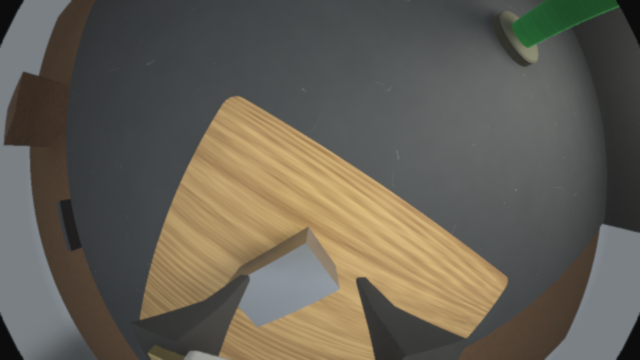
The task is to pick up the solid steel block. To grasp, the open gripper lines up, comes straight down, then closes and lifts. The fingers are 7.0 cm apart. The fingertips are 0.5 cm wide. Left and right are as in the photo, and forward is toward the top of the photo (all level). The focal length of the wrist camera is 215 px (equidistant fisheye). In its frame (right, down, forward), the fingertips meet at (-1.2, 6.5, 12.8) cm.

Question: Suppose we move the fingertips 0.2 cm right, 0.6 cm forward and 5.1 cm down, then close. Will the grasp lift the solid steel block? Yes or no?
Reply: No
